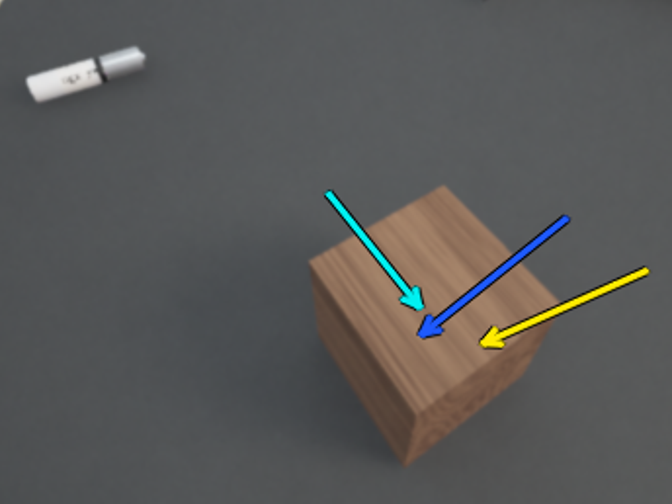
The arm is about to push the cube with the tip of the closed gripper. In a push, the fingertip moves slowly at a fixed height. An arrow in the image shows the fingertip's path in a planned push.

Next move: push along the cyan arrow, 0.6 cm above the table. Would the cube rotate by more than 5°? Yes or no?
Yes
